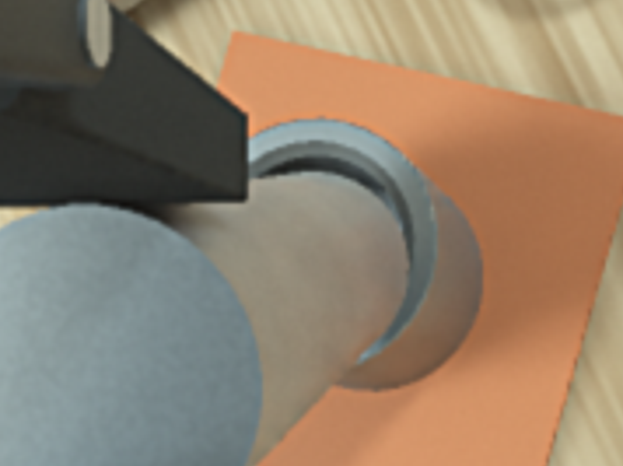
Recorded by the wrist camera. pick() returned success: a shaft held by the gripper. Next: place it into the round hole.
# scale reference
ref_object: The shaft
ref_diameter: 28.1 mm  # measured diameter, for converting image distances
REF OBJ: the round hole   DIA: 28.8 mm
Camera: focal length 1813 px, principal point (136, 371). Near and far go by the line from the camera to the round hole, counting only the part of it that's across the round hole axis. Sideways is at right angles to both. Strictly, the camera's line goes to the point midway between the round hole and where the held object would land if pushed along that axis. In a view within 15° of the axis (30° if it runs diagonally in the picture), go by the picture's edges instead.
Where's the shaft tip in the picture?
(312, 268)

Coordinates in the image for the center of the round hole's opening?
(308, 245)

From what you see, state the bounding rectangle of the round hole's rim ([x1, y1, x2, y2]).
[219, 153, 400, 337]

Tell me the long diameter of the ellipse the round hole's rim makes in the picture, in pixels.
187 px

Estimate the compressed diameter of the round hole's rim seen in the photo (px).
178 px

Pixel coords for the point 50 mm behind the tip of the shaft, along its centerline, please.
(253, 298)

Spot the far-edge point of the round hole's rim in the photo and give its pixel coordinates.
(230, 204)

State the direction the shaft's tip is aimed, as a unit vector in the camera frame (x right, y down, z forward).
[0.23, -0.13, 0.96]

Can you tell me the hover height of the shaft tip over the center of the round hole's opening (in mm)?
14.0 mm

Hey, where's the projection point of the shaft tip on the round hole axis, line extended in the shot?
(286, 233)

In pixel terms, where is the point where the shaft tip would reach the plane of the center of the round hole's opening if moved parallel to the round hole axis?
(333, 279)

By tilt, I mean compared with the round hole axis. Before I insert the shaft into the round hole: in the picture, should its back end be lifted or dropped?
Lifted

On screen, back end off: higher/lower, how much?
Lower, 7°

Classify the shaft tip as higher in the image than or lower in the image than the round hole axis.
Lower

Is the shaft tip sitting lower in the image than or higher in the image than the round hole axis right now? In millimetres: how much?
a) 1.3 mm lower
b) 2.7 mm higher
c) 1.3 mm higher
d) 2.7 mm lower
d

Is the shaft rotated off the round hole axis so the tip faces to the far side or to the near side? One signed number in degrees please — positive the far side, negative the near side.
10

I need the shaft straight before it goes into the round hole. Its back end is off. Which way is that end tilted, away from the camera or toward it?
Toward the camera.

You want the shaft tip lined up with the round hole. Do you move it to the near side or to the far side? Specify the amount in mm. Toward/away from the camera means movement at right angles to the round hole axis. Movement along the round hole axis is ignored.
Far side, 6.0 mm

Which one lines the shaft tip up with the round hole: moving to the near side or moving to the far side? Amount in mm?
Far side, 6.0 mm

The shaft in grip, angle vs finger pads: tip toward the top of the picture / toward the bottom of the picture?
Up
